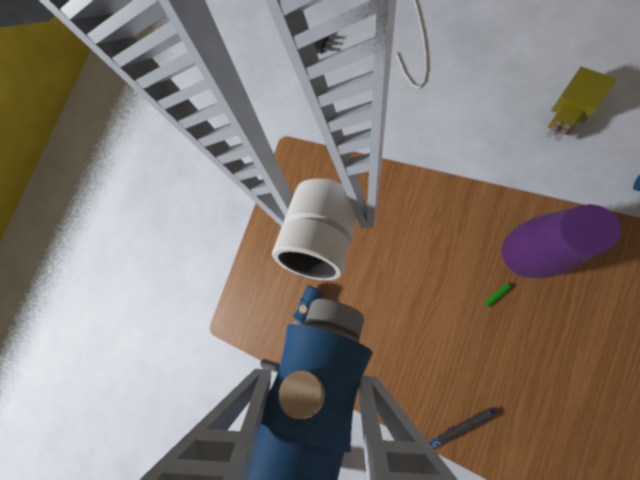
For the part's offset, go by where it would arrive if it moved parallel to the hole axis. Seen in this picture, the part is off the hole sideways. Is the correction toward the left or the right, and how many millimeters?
Toward the left, 11 mm

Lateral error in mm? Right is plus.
11 mm

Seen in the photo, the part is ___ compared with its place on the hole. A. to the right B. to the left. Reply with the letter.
A

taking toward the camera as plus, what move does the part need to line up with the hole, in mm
-2 mm

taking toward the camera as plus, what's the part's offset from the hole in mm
+2 mm

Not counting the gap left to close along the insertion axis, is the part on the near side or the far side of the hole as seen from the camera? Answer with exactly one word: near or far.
near

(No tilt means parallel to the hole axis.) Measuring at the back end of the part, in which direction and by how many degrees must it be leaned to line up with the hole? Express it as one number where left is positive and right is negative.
-2.2°

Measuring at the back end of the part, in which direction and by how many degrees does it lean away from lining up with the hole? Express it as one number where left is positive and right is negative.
+2.2°
